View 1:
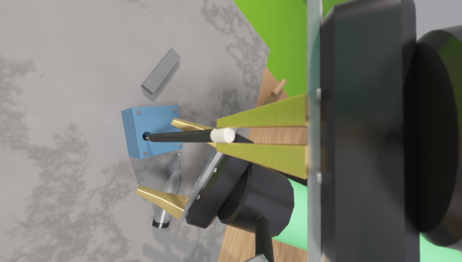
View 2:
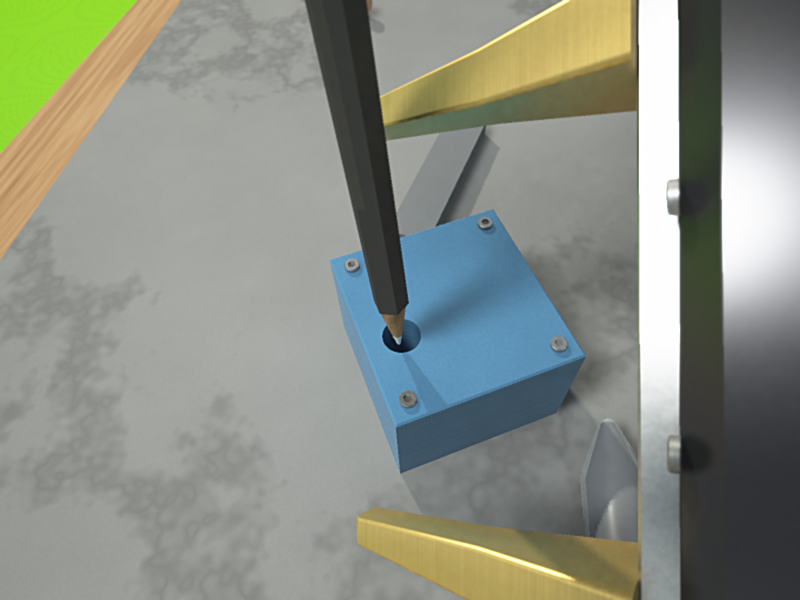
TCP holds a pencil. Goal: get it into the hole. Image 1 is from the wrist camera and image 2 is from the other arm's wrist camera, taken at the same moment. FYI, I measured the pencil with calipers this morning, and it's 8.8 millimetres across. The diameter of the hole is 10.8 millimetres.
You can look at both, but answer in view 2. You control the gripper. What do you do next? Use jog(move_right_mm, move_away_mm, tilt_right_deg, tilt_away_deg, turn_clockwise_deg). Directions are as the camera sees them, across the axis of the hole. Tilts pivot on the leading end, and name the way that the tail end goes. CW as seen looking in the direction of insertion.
jog(0.8, 2.3, 4, -1, 0)
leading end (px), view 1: x=146, y=138
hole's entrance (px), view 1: x=147, y=136
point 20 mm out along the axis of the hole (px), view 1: x=154, y=136
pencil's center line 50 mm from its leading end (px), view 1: x=164, y=137
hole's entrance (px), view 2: x=401, y=335
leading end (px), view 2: x=398, y=342
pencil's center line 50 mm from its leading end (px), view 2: x=375, y=217
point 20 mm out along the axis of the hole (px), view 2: x=399, y=295
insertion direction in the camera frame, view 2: [0.02, 0.54, 0.84]
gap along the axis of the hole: 0.2 mm
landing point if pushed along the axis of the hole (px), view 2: x=398, y=343
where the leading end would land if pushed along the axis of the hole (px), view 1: x=146, y=138
